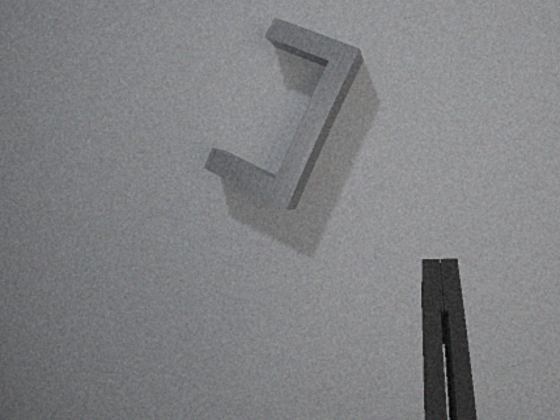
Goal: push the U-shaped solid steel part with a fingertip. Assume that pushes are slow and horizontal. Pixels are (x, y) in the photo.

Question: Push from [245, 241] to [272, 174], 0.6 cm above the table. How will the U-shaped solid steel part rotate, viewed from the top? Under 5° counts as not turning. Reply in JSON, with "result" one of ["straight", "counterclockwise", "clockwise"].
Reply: {"result": "straight"}
